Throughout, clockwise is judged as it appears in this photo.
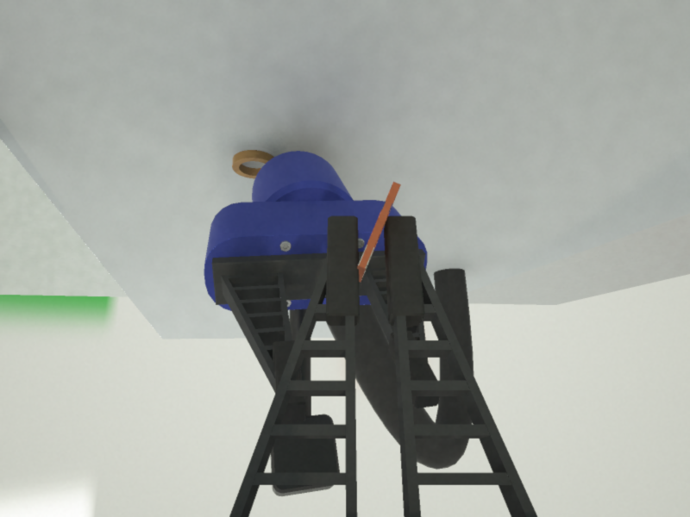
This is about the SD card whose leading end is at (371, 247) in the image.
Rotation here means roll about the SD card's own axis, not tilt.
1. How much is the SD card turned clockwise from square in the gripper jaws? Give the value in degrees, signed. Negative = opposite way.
23
